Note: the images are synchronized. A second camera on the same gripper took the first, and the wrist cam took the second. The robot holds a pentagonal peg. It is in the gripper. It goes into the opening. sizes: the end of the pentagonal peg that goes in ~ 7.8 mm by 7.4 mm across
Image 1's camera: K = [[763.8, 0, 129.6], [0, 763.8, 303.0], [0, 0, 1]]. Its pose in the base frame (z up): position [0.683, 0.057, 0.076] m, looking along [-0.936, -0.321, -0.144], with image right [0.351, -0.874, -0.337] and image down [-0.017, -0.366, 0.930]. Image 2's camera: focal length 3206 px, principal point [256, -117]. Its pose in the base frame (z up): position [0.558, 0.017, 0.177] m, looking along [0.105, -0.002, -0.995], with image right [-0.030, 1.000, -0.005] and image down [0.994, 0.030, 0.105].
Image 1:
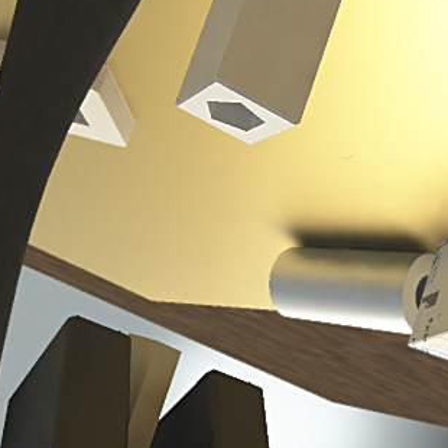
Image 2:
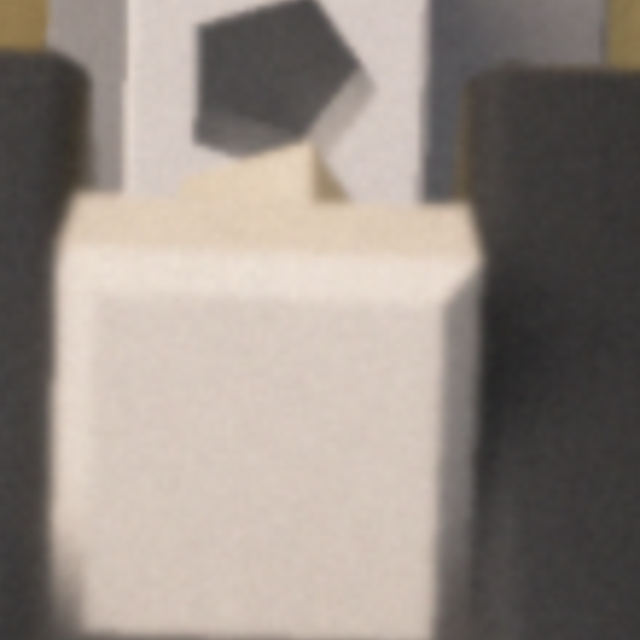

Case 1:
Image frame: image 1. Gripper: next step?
It's lined up and straight, so push it straight in.
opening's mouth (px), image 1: [234, 115]
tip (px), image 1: [154, 342]
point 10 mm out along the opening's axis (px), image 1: [212, 177]
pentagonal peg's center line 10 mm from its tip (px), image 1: [131, 410]
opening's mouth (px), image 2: [277, 86]
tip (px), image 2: [273, 247]
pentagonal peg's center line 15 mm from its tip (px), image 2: [268, 351]
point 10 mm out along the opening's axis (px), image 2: [277, 124]
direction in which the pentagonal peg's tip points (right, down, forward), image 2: [0.02, -0.10, 0.99]
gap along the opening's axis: 35.5 mm
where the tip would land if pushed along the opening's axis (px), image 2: [273, 82]
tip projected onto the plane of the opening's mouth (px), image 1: [234, 116]
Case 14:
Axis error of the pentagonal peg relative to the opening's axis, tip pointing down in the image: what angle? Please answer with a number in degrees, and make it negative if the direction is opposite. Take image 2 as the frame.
0.0
